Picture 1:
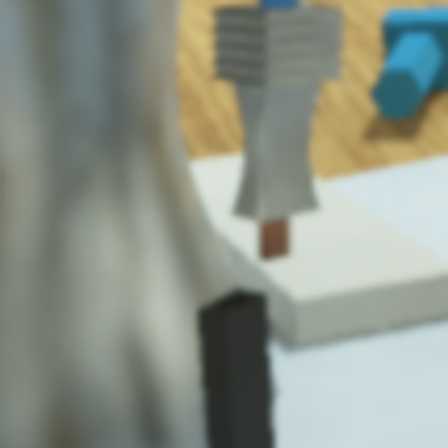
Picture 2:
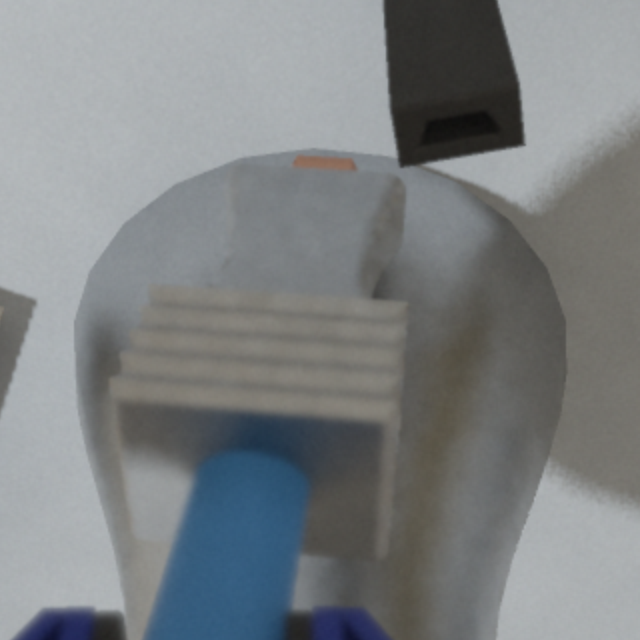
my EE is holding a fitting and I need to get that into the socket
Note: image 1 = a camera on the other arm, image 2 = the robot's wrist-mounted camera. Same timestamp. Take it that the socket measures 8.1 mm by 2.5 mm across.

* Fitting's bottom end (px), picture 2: (324, 166)
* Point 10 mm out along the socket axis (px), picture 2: (466, 179)
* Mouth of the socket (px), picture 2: (458, 128)
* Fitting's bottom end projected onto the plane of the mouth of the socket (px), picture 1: (276, 278)
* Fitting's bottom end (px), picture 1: (275, 258)
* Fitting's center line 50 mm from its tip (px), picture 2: (236, 549)
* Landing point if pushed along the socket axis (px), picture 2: (325, 147)

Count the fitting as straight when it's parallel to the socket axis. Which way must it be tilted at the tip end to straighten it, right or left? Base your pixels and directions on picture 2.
left
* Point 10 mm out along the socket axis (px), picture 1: (228, 245)
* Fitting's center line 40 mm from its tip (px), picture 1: (278, 30)
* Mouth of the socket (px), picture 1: (232, 300)

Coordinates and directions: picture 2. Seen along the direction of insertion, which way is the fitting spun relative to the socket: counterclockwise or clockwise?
It's spun clockwise.

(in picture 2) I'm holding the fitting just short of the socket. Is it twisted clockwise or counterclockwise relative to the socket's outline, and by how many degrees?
Clockwise, 12 degrees.
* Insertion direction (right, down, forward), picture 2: [0.04, -0.65, 0.76]

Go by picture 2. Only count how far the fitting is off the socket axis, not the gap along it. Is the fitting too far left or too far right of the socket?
left

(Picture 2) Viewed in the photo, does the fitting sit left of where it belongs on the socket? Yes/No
Yes

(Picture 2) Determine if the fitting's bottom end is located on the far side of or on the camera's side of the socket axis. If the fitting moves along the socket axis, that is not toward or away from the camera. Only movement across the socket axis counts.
Far side

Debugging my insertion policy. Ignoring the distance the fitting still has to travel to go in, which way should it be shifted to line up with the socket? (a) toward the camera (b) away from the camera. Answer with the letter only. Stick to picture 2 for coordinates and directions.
a

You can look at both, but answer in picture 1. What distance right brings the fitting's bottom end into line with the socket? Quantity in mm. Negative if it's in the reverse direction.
-8.2

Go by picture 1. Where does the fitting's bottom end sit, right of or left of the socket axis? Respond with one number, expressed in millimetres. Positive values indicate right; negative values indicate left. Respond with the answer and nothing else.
8.2

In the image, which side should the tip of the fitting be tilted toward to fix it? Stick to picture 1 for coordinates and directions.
Right

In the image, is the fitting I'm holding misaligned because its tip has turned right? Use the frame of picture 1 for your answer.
No
